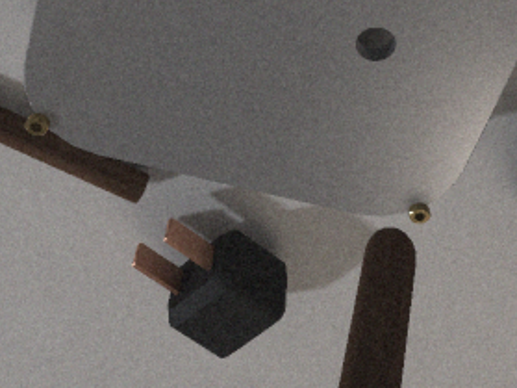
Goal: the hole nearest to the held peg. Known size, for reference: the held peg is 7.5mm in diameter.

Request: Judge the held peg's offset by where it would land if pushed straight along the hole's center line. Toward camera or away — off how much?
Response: 1.1 mm away from the camera.
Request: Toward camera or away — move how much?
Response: 1.1 mm toward the camera.
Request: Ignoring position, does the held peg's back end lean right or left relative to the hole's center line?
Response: left
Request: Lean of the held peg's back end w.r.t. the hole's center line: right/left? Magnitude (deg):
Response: 13 deg left
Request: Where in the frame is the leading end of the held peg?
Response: (393, 234)
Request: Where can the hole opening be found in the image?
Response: (375, 44)
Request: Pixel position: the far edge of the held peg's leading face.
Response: (394, 243)
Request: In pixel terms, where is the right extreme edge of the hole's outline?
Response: (396, 42)
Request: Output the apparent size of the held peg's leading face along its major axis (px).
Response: 23
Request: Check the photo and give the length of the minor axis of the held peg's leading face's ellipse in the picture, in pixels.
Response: 16
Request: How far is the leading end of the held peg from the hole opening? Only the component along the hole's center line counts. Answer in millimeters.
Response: 43.0 mm
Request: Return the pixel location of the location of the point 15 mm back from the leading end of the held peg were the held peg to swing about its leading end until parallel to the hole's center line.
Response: (404, 335)
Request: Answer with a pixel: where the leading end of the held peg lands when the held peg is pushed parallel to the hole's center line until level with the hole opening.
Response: (375, 48)
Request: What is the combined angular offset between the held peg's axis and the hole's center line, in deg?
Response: 13
